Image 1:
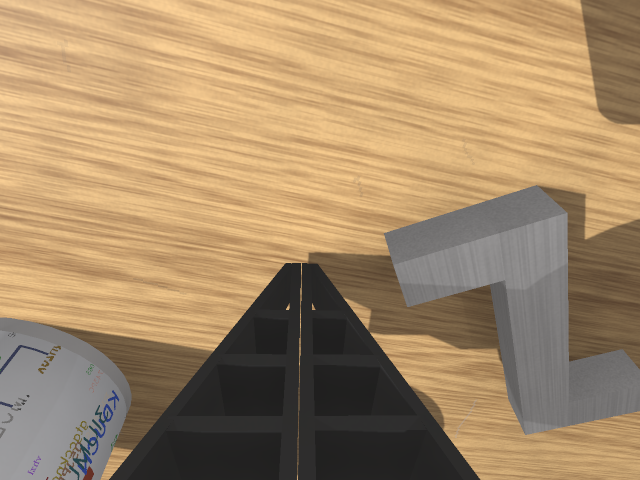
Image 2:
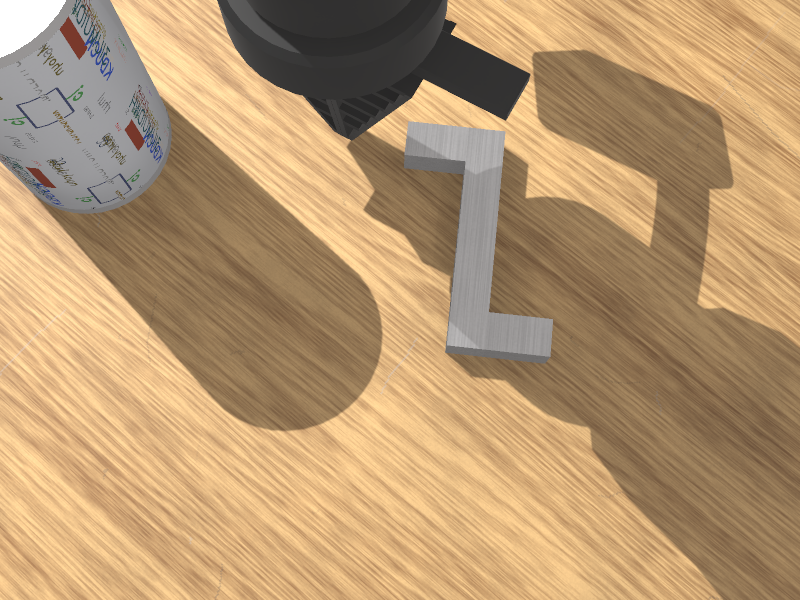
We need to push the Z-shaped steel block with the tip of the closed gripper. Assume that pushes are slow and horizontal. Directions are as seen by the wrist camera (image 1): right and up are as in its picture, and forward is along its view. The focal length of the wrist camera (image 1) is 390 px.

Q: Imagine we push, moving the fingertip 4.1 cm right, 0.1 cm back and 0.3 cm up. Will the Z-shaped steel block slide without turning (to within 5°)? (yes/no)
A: no

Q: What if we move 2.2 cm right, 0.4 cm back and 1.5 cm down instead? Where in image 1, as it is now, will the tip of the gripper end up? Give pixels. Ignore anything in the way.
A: (388, 340)

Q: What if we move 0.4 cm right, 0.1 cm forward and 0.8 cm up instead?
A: (317, 248)

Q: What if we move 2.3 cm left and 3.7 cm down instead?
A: (214, 418)

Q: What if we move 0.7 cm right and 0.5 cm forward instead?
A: (326, 277)

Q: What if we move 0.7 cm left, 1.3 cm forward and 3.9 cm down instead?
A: (280, 405)

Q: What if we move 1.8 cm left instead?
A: (235, 278)

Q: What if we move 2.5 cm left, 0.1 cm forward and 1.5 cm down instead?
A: (207, 333)
